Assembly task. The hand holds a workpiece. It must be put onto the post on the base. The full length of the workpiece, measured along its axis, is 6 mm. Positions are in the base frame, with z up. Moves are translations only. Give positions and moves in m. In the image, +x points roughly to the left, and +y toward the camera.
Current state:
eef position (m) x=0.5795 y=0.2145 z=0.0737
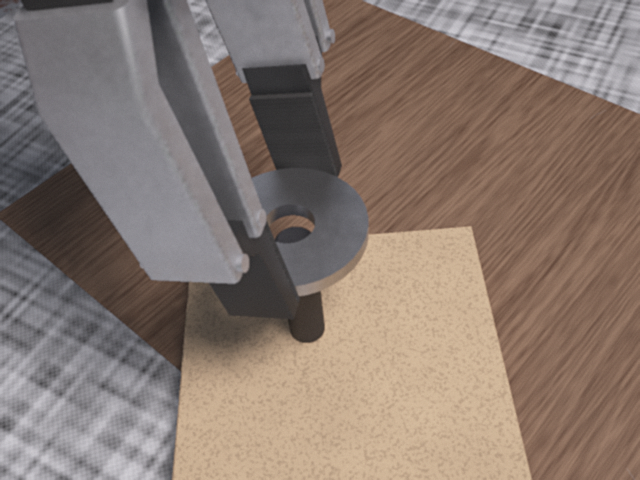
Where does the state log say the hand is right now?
x=0.5795 y=0.2145 z=0.0737

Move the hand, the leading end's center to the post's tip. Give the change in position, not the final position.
x=-0.0009 y=0.0005 z=-0.0019
